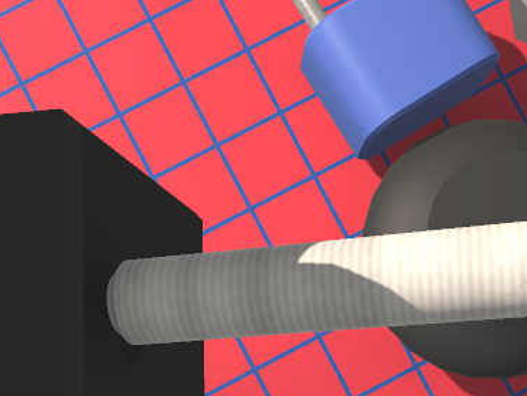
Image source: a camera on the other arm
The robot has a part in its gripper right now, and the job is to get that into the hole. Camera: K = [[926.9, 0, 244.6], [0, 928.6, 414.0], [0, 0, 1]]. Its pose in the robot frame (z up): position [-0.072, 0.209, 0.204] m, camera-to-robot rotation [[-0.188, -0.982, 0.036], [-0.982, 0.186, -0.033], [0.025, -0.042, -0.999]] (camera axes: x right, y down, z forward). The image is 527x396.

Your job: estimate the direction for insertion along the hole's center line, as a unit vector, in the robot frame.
[0.18, 0.95, -0.24]
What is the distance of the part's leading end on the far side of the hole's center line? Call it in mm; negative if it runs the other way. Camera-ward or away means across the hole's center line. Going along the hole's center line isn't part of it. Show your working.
Leading end at (118,304), hole at (130,325)
Gap along the axis ≈ 1.2 mm
Pushed straight in, it lands at (101,304)
Its miss has a component of 27.3 px toward the camera
Scale that way ≈ 4.96 px/mm
Offset = 27.3 / 4.96 = 5.5 mm
Final answer: -5.5
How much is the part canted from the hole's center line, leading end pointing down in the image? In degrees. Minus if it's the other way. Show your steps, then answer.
Leading end at (118,304)
20 mm back along its center line: (417,278)
If it were straight, that would be at (418,291)
The difference has a component of 12.8 px up in the image
At about 16.18 px/mm, that's 12.8 / 16.18 = 0.8 mm
Its tail end leans asin(0.8 / 20) = 2° that way, so its leading end points down in the image
Final answer: 2
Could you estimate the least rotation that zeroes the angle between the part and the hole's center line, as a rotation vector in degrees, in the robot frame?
[2, -1, -2]
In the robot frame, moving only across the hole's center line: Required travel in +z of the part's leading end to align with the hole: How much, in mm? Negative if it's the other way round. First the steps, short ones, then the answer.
Move down in the image ≈ 1.5 mm, along [-0.98, 0.14, -0.15]
Move away from the camera ≈ 5.5 mm, along [0.11, -0.27, -0.96]
z: 1.5 × -0.15 + 5.5 × -0.96 = -5.5 mm
Final answer: -5.5
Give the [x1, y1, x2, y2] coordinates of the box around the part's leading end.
[106, 275, 128, 332]
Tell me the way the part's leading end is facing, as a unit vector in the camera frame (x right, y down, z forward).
[-0.96, 0.05, 0.26]
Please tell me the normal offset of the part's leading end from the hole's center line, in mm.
5.7 mm
